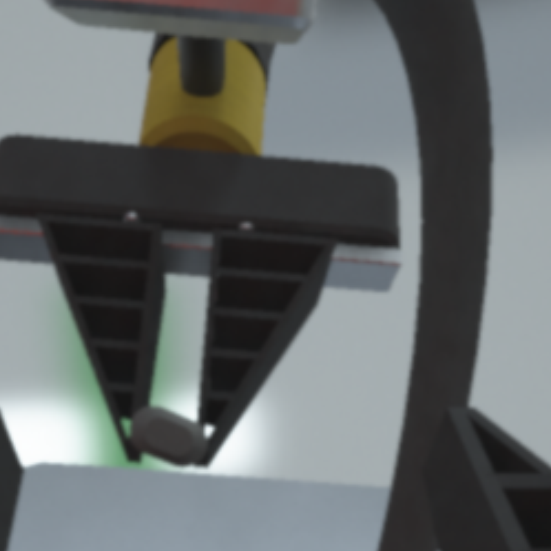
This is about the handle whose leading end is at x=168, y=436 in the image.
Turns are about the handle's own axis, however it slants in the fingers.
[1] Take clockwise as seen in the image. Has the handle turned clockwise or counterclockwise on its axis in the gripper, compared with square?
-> Clockwise
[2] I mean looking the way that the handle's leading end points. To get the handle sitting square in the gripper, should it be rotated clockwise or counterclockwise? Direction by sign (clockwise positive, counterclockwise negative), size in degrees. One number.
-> 18
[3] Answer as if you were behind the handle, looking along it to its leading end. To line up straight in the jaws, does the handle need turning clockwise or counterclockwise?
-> Clockwise
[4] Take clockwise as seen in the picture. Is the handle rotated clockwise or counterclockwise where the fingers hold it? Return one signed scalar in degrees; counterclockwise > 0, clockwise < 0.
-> -18
